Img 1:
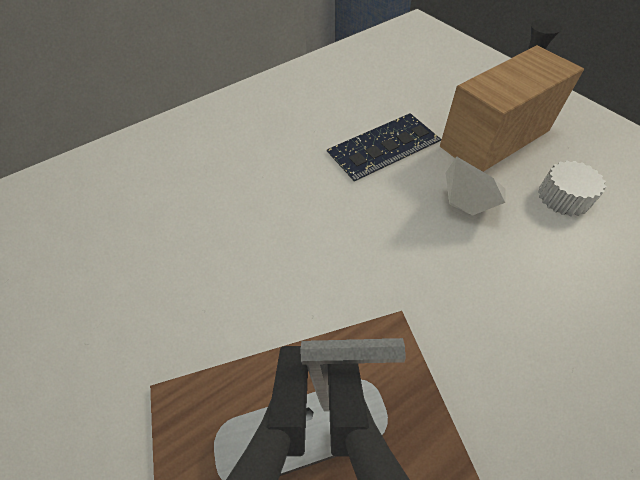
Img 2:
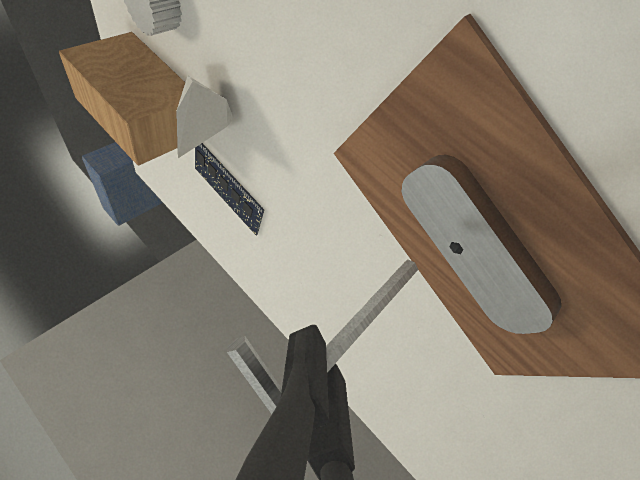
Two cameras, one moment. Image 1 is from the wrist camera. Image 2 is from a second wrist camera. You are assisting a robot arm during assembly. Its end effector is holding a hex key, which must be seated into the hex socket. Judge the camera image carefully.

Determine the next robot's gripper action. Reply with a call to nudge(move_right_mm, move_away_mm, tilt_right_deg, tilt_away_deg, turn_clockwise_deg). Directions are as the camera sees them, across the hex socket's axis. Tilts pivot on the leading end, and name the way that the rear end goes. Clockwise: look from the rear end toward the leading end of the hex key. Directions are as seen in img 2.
nudge(7.0, 6.7, -3, 0, -16)
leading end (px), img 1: (327, 404)
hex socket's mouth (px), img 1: (307, 414)
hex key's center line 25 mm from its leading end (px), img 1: (323, 389)
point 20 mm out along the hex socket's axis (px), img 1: (304, 404)
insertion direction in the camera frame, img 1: [0.04, 0.58, 0.82]
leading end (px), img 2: (411, 265)
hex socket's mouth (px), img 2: (456, 248)
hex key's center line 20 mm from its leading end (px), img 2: (377, 302)
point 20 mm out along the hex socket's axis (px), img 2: (428, 277)
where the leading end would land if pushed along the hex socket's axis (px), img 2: (451, 226)
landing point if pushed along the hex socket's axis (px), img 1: (328, 418)
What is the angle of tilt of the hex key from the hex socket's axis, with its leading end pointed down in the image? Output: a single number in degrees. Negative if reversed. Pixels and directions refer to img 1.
-1
